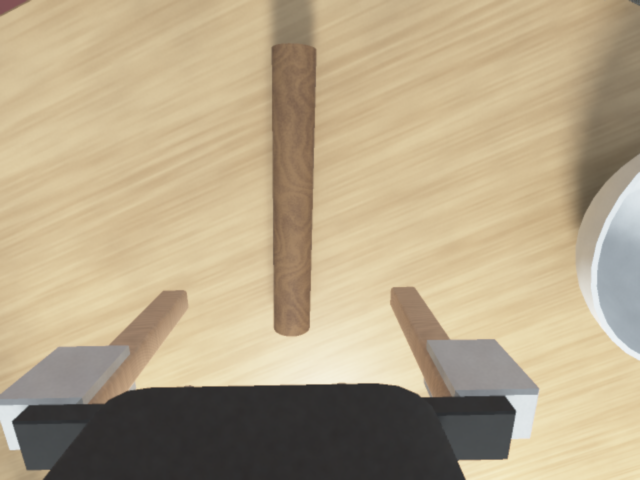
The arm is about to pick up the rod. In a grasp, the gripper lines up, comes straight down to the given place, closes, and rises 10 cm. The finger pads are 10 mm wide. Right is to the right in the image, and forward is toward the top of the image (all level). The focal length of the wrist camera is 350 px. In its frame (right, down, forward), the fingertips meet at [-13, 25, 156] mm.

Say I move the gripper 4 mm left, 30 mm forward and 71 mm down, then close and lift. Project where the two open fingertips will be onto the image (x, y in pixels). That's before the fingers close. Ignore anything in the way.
[217, 202] and [362, 200]

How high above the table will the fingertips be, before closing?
11 mm

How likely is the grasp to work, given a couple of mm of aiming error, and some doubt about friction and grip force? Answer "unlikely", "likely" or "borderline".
likely
